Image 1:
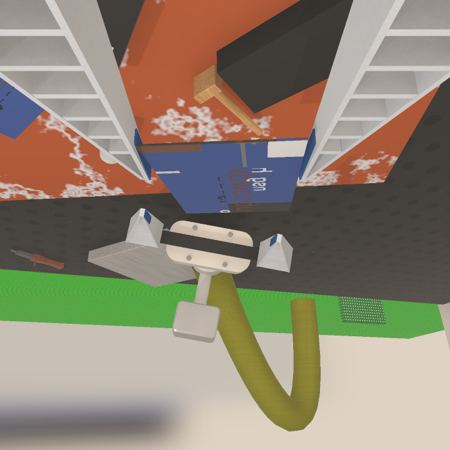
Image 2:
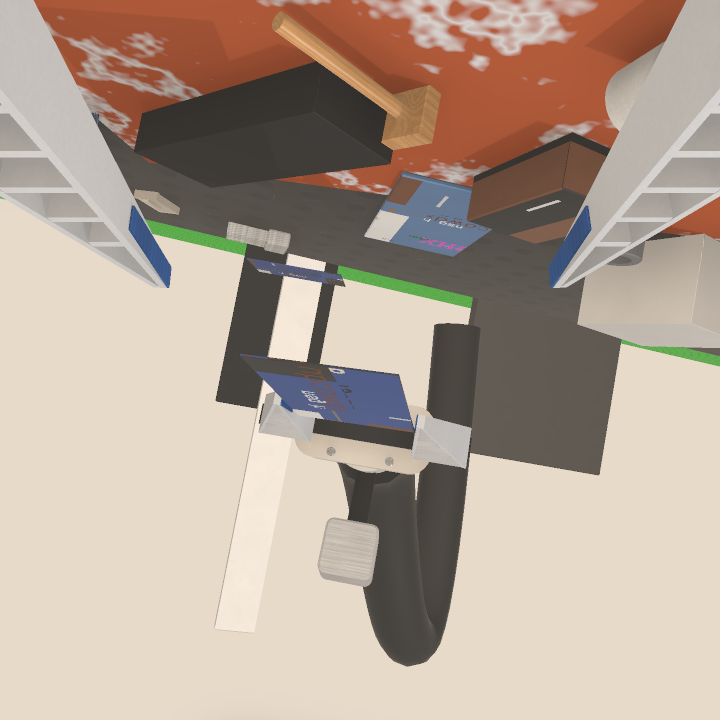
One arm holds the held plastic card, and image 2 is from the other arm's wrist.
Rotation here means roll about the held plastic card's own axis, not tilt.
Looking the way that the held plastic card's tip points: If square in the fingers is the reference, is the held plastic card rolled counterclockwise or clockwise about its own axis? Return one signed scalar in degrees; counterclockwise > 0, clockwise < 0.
0
